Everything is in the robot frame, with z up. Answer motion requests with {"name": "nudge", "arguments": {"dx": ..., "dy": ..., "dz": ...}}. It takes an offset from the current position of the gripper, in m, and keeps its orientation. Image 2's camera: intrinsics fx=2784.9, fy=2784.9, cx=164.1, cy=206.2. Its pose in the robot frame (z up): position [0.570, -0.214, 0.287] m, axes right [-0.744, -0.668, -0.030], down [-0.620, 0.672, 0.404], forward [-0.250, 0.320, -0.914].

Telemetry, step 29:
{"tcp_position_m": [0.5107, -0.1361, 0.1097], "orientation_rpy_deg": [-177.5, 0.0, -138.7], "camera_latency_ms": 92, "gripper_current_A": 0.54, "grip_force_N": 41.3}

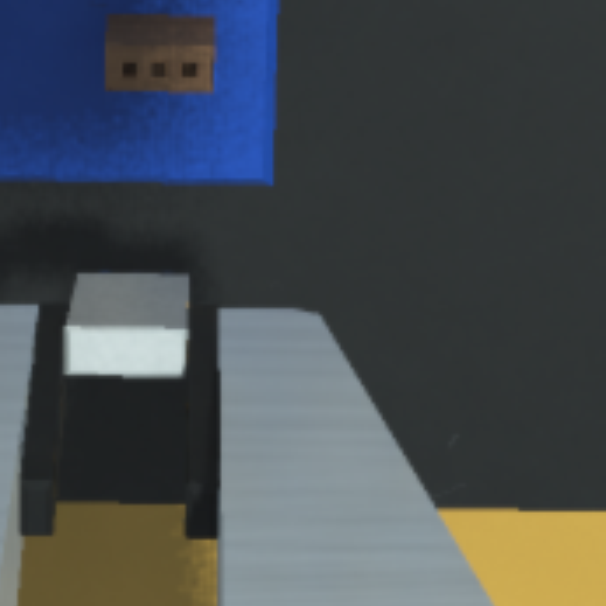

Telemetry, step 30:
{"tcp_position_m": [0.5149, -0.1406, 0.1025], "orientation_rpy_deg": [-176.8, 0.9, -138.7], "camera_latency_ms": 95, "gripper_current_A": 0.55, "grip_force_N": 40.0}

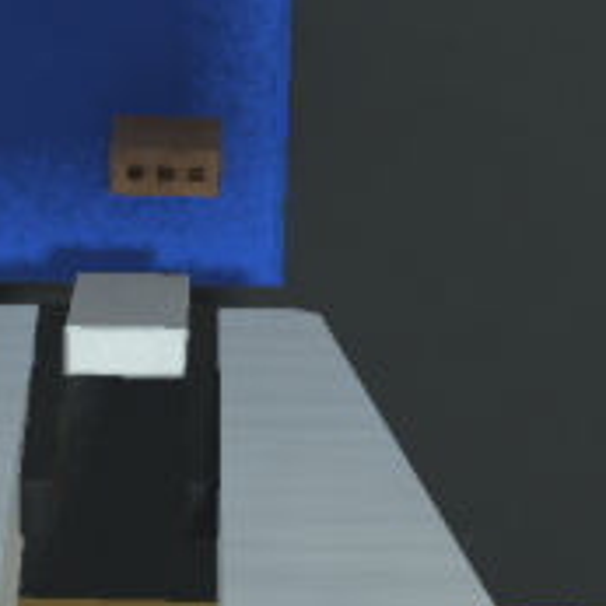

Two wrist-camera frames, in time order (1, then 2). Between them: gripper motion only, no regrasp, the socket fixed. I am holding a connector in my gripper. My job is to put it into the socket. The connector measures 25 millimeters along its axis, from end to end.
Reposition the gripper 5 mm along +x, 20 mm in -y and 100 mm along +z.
{"name": "nudge", "arguments": {"dx": 0.0050, "dy": -0.0200, "dz": 0.1000}}
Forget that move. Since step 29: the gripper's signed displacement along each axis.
[0.0042, -0.0045, -0.0072]
